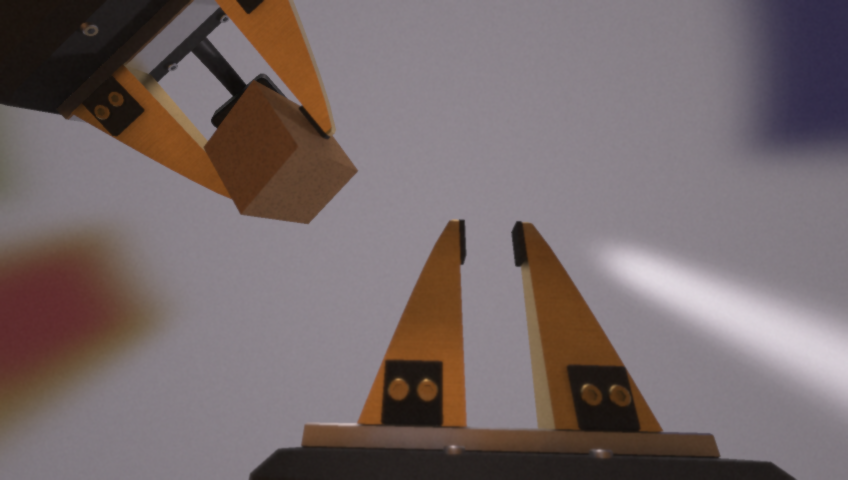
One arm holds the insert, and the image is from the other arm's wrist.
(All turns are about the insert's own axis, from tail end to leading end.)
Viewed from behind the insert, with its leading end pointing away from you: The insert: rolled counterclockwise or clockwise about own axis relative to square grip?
Clockwise
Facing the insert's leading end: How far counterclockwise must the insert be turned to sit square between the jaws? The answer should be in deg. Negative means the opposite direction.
-12
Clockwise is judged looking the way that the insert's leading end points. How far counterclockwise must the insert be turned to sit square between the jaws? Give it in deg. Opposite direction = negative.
12
